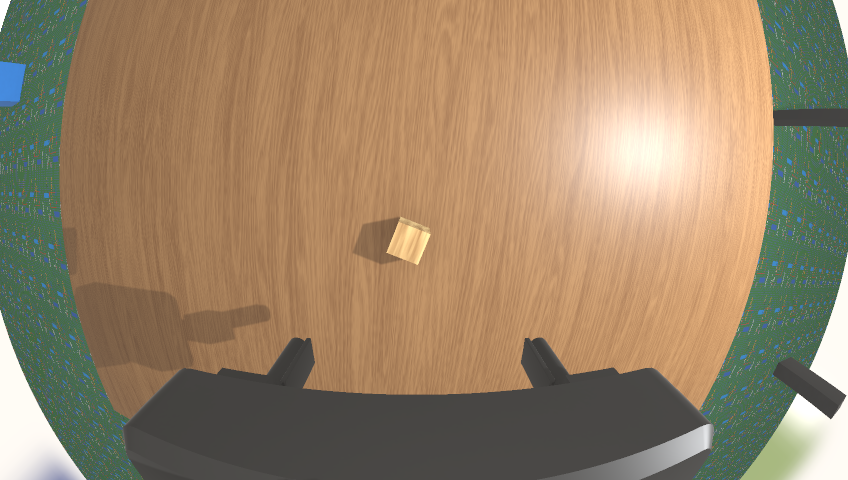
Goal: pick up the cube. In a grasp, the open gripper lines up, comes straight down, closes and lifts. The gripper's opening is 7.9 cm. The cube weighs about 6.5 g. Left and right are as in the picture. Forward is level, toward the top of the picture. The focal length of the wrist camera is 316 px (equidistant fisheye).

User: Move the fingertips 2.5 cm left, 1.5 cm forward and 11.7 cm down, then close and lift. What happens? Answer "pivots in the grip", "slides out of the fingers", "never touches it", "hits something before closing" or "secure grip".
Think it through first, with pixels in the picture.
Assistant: Open fingertips: (327, 241) and (438, 242)
Their height above the table: 0.6 cm
Way in: clear.
The fingers overlap it by 1.6 cm from their tips.
Width at the pads: 2.3 cm
Once gripped, the pads press on it about 5° from head-on.
Weight: about 6.5 g
Center of mass: (408, 239), 0.3 cm horizontally from the middle of where it's gripped
The pads can hold that.
Answer: secure grip
